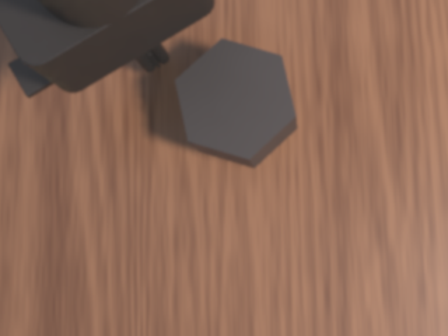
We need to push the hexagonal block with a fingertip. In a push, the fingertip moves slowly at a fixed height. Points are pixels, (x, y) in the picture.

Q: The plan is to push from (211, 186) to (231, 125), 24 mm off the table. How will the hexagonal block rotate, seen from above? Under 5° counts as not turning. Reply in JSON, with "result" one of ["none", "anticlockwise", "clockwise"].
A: {"result": "none"}
